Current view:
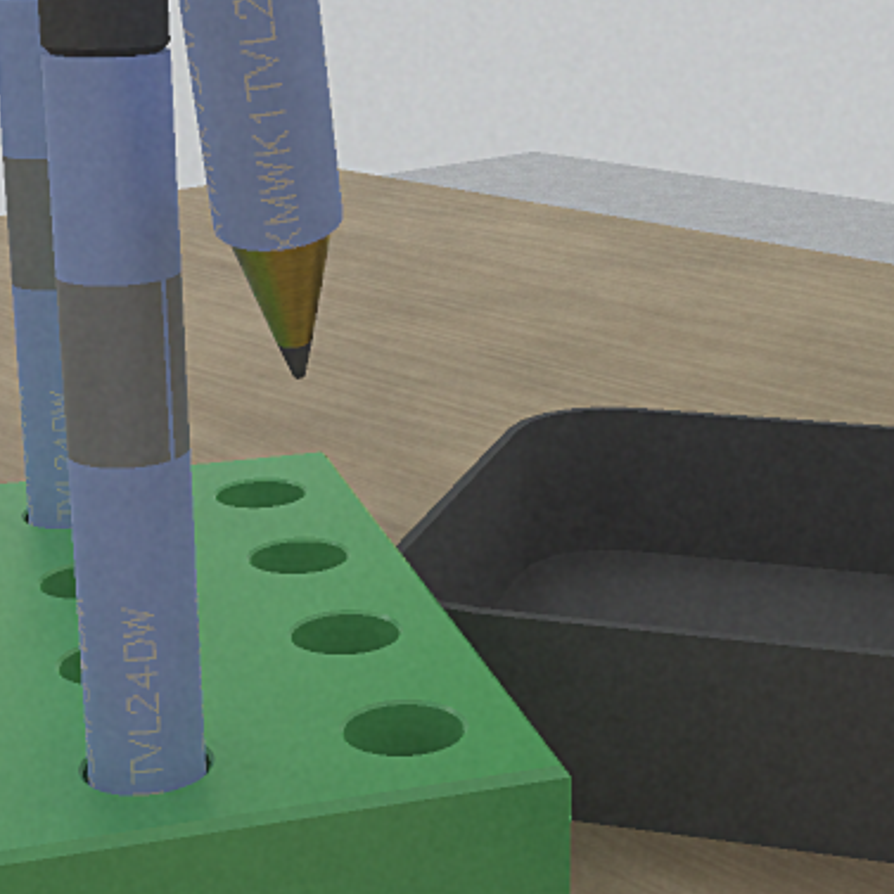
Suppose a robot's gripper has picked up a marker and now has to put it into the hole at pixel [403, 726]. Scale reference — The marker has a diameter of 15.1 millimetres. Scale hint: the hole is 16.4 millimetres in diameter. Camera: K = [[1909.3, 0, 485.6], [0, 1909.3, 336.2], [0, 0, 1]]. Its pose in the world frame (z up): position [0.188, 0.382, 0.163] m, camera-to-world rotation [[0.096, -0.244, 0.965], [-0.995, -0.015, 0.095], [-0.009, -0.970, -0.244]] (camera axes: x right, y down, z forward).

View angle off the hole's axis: 64°
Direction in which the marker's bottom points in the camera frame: [0.06, 0.86, 0.51]
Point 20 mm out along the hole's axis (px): (400, 587)
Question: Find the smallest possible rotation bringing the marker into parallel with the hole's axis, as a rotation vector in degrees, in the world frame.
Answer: [2, 17, 0]
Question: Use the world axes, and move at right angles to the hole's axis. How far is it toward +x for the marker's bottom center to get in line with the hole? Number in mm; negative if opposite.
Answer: +14
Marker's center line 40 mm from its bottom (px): (258, 69)
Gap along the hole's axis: 53 mm
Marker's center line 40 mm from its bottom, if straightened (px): (287, 43)
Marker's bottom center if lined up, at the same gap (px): (395, 348)
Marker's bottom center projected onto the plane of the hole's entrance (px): (312, 772)
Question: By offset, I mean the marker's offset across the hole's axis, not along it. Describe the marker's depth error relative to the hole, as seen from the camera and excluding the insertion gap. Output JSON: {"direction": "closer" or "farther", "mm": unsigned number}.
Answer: {"direction": "closer", "mm": 12}
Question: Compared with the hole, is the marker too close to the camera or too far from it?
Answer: Too close
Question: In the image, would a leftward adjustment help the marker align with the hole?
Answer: No
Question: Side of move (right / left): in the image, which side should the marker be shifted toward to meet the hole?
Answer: Right
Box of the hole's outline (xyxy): [343, 701, 463, 754]
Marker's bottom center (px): (299, 375)
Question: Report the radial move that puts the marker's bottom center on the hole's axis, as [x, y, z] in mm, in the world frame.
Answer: [14.1, -9.8, 0.0]
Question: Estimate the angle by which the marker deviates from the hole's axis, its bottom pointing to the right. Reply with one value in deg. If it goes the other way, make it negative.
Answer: +4
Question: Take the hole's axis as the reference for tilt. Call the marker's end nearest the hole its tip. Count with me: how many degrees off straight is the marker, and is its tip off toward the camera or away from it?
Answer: 16 degrees, away from the camera.
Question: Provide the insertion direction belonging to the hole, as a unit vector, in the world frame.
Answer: [0.00, 0.00, -1.00]
